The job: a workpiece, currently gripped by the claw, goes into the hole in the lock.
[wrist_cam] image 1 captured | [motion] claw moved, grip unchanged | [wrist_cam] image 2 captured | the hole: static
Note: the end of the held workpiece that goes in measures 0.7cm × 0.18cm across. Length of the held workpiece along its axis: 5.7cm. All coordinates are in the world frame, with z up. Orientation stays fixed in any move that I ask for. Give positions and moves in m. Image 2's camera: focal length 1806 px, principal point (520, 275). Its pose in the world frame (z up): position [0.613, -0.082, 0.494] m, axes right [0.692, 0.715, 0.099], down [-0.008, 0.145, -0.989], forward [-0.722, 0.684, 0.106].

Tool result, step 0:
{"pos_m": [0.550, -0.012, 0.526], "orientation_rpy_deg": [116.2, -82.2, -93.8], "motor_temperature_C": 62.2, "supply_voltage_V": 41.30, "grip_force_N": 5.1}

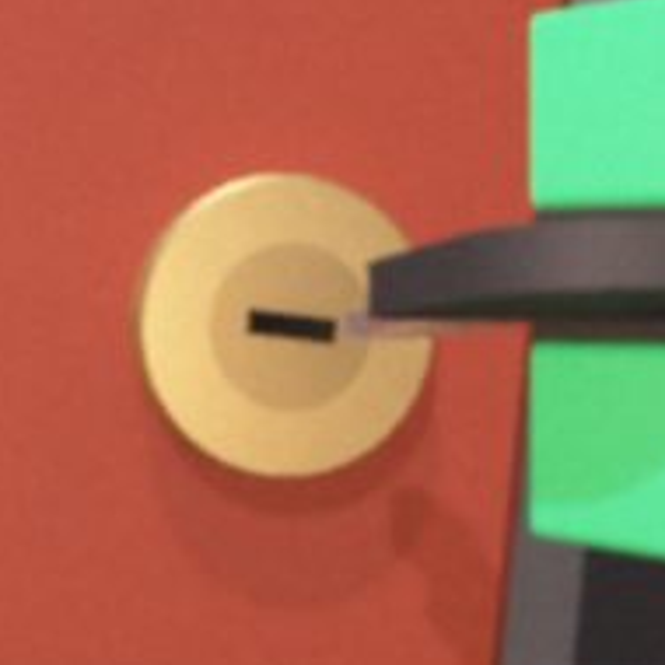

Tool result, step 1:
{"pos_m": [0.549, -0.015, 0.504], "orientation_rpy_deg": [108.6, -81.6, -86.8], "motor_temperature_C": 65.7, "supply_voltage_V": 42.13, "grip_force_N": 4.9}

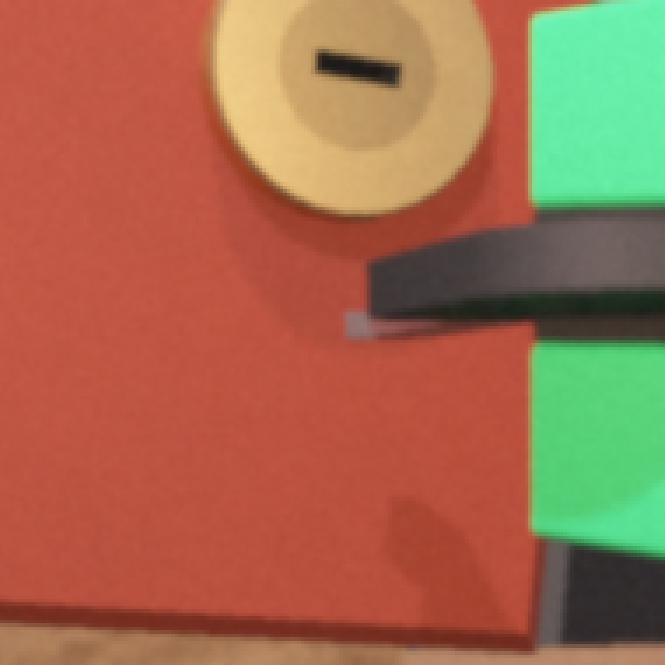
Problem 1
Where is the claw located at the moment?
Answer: [0.549, -0.015, 0.504]
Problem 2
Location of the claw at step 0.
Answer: [0.550, -0.012, 0.526]
